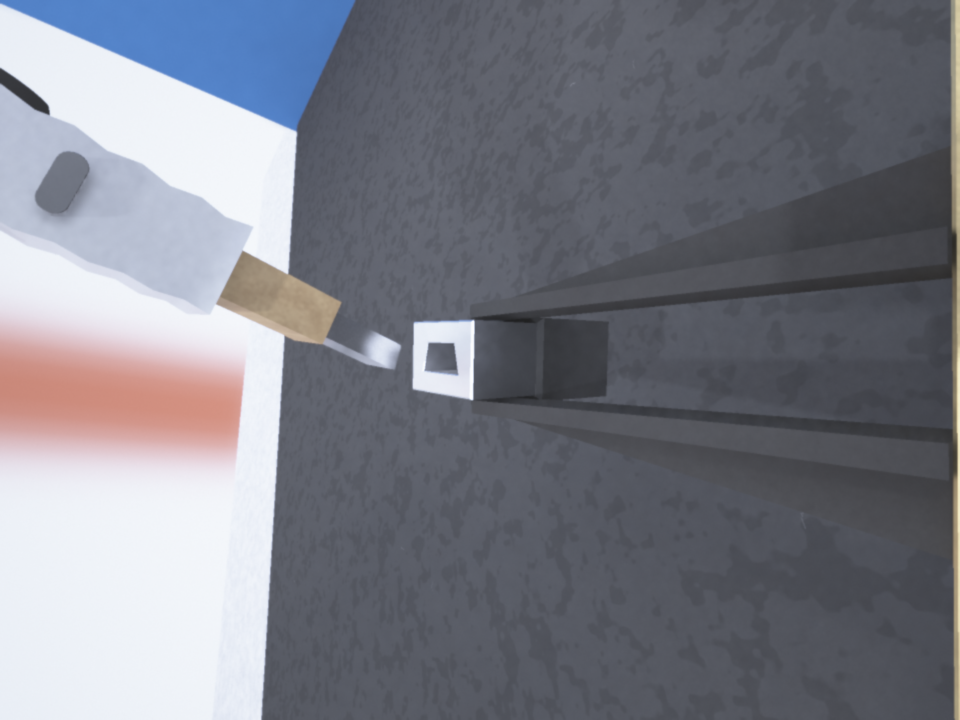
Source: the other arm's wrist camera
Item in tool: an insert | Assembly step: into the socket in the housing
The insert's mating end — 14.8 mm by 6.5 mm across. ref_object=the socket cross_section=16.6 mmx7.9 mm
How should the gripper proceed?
Tilt the insert's back end 23 degrees toward the bottom of the picture and 3 degrees to the far side, pivoting on its tip. Move the insert 0.5 mm toward the bottom of the picture and 7.6 mm to the near side. Then slide it straight in.

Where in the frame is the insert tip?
(386, 356)

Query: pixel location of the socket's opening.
(439, 357)

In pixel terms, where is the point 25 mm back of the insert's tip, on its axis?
(299, 313)

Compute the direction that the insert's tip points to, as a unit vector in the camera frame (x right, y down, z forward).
[0.71, 0.39, 0.59]

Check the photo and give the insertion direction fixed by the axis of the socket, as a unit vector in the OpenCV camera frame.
[0.80, -0.01, 0.61]

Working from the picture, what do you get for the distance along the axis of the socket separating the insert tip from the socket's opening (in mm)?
11.7

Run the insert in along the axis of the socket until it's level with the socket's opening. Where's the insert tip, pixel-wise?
(424, 355)
